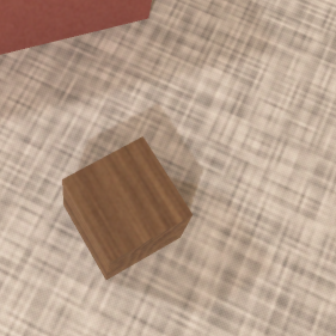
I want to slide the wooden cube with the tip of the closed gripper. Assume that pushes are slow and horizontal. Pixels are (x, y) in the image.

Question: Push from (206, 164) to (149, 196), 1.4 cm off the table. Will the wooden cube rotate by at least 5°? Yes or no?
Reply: No
